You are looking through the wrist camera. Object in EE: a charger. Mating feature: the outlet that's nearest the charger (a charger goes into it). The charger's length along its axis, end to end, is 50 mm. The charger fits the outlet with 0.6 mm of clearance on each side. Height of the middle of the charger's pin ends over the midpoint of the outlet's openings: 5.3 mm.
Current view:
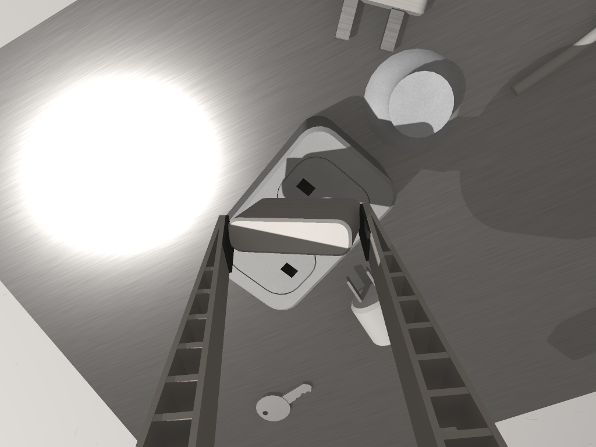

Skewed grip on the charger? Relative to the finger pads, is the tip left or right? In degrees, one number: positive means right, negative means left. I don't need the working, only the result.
+18
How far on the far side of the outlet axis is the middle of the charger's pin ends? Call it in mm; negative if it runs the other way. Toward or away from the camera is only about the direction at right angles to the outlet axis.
-1.9
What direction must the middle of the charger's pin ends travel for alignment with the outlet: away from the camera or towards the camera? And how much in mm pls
Away, 1.9 mm
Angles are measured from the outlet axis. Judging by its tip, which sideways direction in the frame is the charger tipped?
Right
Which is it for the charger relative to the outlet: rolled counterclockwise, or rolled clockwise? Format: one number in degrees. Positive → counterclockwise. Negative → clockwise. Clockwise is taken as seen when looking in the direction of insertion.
+44
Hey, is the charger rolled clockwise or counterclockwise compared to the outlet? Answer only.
Counterclockwise
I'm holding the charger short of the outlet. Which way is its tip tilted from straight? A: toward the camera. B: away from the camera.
B
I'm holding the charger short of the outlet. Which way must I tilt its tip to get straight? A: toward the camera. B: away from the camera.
A
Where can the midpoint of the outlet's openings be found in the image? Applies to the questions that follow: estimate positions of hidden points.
[323, 201]
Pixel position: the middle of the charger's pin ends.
[318, 201]
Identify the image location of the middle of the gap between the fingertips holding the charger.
[295, 223]
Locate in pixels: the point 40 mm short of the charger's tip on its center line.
[293, 228]
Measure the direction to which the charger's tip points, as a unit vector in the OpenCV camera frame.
[0.27, -0.30, 0.91]
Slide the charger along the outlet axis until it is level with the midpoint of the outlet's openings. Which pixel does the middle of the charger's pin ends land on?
[317, 198]
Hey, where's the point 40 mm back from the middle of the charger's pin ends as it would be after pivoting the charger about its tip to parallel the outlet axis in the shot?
[320, 237]
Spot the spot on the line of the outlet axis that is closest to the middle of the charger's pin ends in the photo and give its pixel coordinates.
[323, 205]
